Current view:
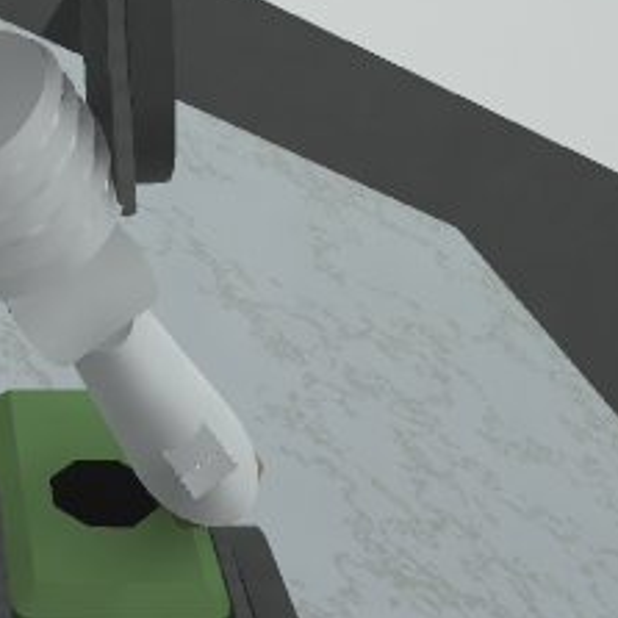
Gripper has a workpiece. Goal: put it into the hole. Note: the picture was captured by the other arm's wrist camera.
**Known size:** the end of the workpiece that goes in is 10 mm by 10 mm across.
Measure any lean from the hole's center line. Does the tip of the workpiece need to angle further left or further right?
Further left
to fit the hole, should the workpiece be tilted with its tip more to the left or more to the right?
left
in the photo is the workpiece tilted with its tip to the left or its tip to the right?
right
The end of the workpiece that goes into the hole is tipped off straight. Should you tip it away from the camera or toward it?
toward
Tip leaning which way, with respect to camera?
Away from the camera.
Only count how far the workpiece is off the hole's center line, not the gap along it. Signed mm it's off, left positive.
-10.6 mm
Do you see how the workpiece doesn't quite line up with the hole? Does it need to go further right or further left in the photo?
It needs to go further left.
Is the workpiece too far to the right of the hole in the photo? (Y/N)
Y
